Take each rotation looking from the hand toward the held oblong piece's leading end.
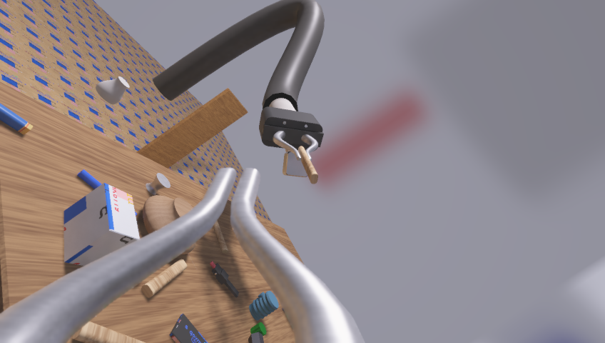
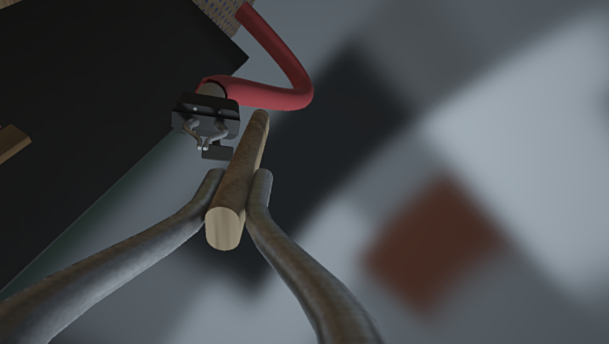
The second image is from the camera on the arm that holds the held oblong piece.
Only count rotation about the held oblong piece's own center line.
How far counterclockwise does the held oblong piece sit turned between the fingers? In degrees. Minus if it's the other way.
-5
